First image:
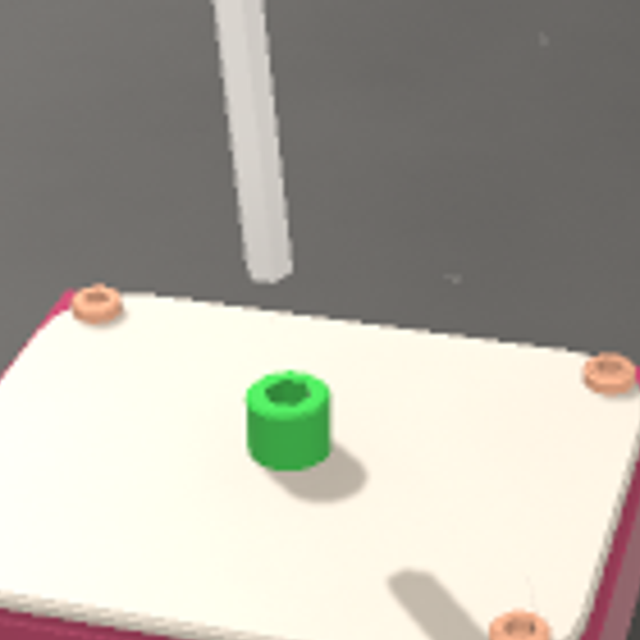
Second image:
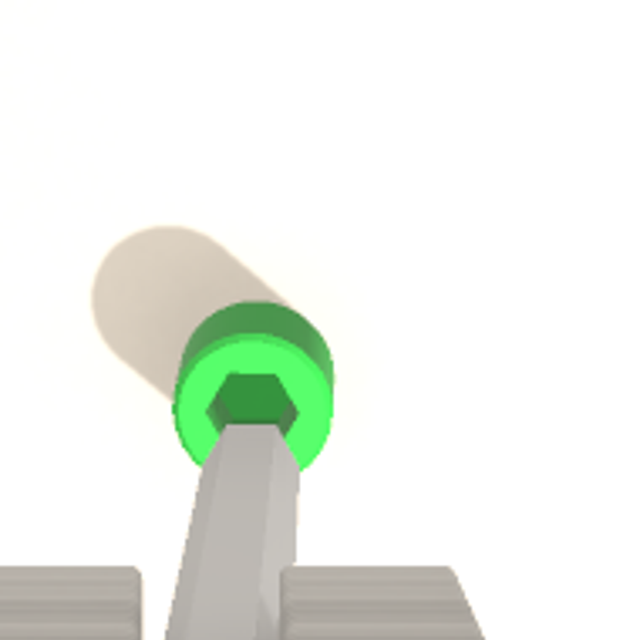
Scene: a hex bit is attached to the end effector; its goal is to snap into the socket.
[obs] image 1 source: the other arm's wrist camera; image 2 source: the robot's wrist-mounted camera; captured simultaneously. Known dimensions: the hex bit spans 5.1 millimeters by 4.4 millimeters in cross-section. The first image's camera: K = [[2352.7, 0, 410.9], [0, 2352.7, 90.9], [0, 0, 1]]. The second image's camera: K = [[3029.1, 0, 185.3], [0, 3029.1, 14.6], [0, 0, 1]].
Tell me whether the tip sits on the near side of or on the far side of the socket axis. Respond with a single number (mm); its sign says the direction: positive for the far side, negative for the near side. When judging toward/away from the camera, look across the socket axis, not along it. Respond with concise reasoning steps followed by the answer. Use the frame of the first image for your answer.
The first image: tip at (269, 270), socket at (287, 392)
The second image: tip at (251, 465), socket at (252, 412)
Let g be the gap along the axis, d the offset away from the first image's camera, and s the offset to the right in the first image
s ≈ -1.4 mm
In the first image it looks 12.8 mm out along the axis: 0.83 g + 0.55 d = 12.8
In the second image it looks 2.7 mm out along the axis: 0.31 g + 0.86 d + 0.41 s = 2.7
Solving: g = 16.9 mm, d = -2.3 mm
Final answer: -2.3
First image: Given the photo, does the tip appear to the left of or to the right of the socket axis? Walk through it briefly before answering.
Tip at (269, 270), socket at (287, 392)
Gap along the axis ≈ 16.8 mm
Pushed straight in, it lands at (275, 405)
Its miss has a component of 13.1 px left
Scale that way ≈ 9.26 px/mm
Offset = 13.1 / 9.26 = 1.4 mm
Final answer: Left
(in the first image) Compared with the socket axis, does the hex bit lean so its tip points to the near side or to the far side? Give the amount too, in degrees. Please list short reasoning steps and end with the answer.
If it were straight, the hex bit would be seen about 59° from end-on
It's seen about 52° from end-on
Its rear end leans 59 - 52 = 7° to the near side, so its tip points to the far side
Final answer: 7 degrees to the far side
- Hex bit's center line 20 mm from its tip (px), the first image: (251, 113)
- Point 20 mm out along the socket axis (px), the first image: (281, 232)
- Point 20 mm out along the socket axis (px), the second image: (236, 535)
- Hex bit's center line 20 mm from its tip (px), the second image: (240, 548)
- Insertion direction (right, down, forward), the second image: [0.06, -0.18, 0.98]
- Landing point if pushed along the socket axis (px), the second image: (262, 369)
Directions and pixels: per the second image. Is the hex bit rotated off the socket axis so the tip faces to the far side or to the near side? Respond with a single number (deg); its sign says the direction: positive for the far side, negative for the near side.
8
